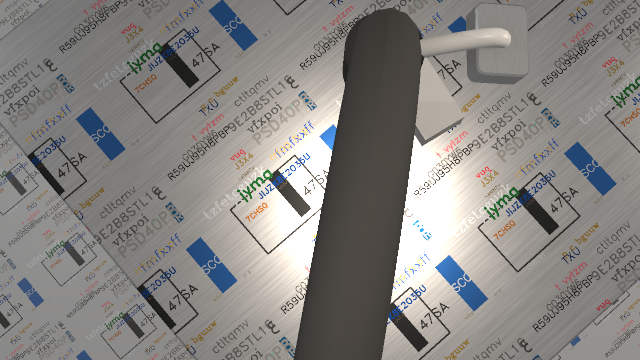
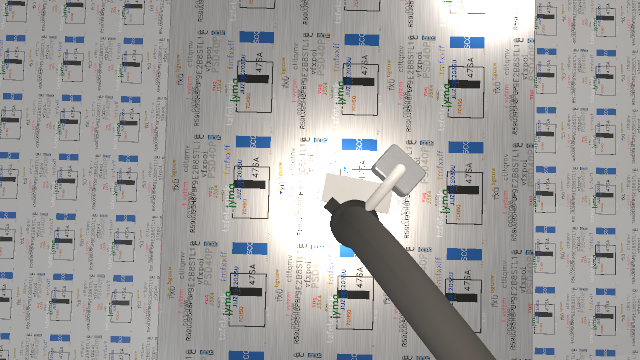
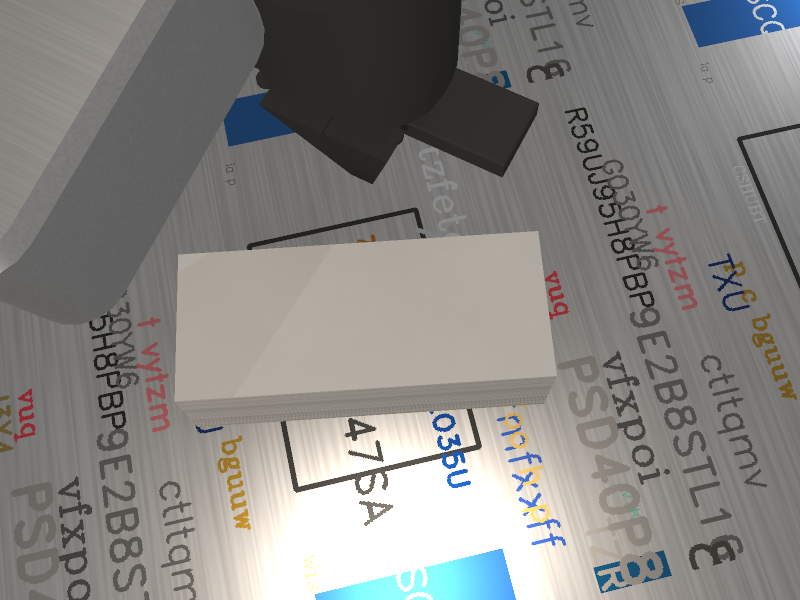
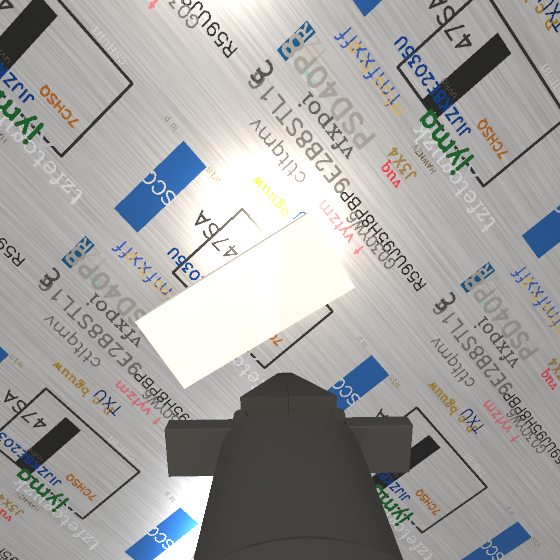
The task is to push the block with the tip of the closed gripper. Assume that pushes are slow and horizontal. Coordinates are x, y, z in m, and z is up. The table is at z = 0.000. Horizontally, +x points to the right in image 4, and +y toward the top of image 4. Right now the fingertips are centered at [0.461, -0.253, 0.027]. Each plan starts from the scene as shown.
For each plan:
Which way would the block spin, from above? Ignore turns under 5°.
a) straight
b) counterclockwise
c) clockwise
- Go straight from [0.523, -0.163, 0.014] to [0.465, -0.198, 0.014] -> a
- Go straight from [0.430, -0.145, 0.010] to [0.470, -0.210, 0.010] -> c
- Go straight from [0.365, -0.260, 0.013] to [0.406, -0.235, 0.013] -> a
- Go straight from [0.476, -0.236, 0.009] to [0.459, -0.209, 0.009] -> b
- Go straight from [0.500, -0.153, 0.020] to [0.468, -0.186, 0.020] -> a
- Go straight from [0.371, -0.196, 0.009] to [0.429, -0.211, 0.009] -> b
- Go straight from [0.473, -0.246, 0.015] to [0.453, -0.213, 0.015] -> b
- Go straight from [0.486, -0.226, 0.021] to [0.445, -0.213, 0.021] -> b
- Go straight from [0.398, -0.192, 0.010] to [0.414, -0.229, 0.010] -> b
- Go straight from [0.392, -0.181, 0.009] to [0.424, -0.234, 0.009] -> b
